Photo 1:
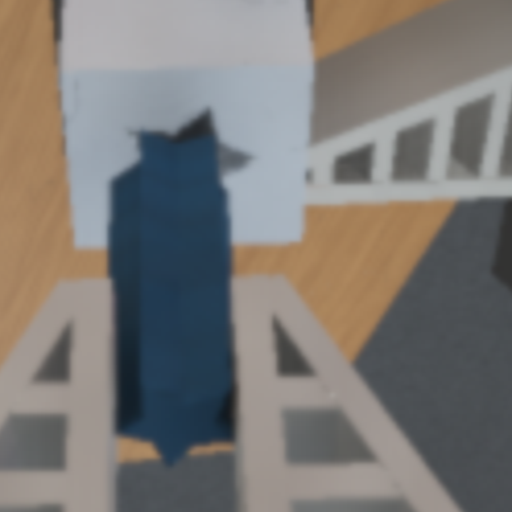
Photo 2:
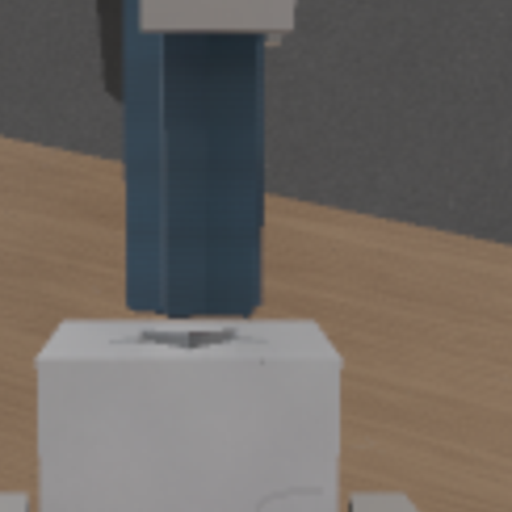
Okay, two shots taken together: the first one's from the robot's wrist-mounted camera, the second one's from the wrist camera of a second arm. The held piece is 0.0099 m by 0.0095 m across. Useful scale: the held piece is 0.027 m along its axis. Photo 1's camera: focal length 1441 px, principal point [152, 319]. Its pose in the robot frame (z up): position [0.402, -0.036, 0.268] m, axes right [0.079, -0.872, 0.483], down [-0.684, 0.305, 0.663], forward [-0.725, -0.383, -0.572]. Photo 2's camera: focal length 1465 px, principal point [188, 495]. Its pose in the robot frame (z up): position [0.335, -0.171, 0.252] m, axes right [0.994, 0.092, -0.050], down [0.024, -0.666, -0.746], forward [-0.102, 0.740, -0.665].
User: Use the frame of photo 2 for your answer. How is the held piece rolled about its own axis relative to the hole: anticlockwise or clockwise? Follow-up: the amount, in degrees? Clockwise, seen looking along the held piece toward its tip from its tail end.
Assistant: Clockwise, 26 degrees
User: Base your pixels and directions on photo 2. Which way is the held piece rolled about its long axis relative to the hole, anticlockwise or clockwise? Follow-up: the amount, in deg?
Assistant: Clockwise, 26 degrees
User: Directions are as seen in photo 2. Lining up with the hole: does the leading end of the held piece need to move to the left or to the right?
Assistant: Left
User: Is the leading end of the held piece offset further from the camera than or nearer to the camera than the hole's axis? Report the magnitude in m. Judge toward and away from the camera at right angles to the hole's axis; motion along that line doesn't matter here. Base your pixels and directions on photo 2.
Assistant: Further, 0.0014 m
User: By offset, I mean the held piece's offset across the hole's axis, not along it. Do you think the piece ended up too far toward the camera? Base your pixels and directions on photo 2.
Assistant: No
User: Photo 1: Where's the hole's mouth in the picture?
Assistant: [187, 161]
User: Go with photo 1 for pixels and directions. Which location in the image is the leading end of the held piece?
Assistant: [171, 168]
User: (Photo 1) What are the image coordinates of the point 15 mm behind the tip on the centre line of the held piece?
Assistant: [174, 298]
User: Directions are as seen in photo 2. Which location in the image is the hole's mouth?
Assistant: [188, 338]
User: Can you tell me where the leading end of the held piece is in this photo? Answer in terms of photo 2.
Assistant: [198, 312]
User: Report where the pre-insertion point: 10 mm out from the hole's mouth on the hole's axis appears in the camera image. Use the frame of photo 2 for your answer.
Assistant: [188, 192]
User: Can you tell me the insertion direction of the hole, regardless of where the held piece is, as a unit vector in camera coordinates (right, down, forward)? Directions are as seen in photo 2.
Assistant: [0.00, 0.97, 0.23]
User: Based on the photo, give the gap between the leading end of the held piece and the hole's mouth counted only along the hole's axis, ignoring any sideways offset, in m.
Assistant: 0.0016 m
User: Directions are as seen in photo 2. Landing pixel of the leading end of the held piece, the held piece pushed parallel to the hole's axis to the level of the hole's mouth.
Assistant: [198, 335]
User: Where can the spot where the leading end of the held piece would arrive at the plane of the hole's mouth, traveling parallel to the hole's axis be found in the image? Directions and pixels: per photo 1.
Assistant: [171, 155]
